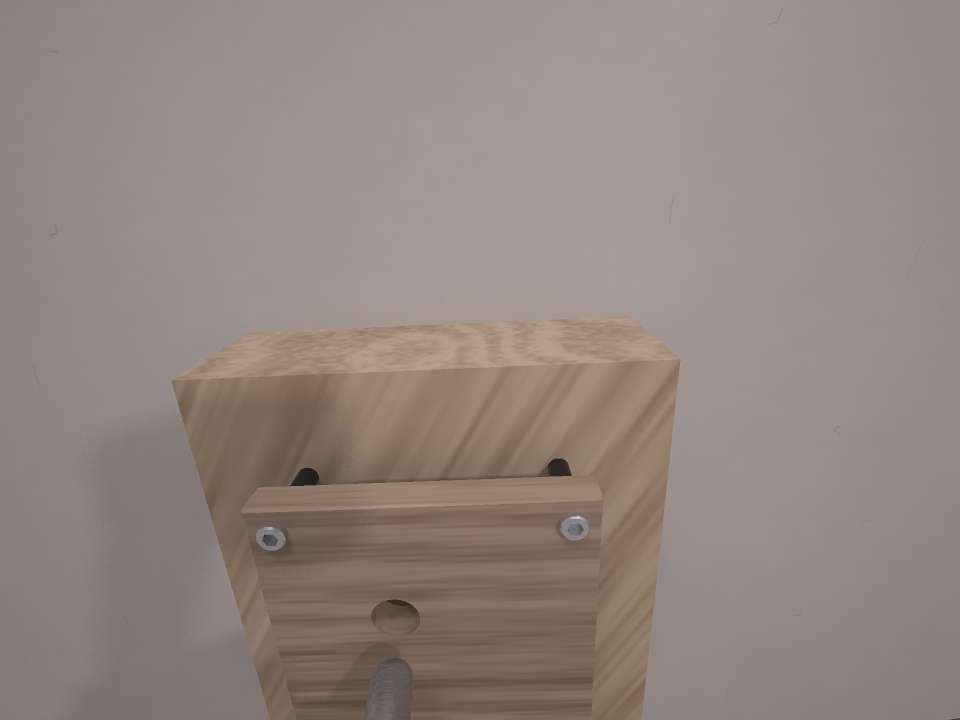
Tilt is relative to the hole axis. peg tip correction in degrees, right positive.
3
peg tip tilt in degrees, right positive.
-3
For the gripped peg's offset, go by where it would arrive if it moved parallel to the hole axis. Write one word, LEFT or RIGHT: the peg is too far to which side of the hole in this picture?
RIGHT
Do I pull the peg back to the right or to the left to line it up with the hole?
left
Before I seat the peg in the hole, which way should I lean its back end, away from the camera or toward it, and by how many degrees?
Toward the camera, by 5 degrees.
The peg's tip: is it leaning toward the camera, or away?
toward
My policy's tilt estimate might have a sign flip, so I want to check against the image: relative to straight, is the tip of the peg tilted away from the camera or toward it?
The tip is tilted toward the camera.
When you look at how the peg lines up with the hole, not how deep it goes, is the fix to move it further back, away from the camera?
No
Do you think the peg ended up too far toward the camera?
No
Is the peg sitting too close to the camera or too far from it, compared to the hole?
Too far
